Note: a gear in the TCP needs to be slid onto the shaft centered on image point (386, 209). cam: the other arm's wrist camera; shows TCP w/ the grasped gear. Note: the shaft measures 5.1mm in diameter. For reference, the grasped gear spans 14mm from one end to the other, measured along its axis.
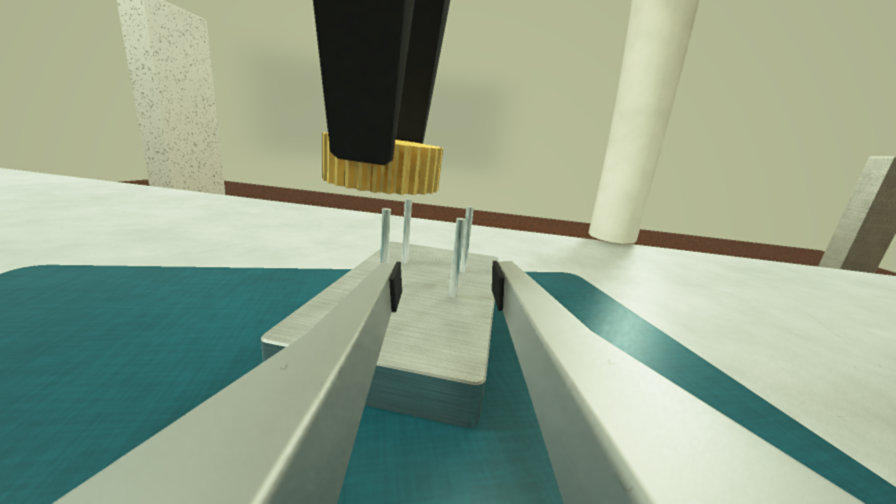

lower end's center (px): (382, 183)
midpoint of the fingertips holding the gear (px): (383, 158)
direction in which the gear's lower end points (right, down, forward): [-0.13, 0.94, 0.33]
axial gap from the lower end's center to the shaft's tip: 24 mm
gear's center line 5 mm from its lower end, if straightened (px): (382, 168)
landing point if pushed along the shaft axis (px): (379, 248)
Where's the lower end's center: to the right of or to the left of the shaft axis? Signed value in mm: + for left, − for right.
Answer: 2
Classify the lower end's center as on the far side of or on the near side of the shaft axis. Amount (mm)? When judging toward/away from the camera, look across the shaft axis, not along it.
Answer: Unclear from this view: somewhere between 83 mm to the near side and 70 mm to the near side. I'd look again from closer, or from another side.
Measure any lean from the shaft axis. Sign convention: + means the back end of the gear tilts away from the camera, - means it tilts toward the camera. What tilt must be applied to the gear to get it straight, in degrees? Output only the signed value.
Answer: +2
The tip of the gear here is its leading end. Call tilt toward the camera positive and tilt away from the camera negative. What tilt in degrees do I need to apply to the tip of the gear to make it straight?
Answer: +2°
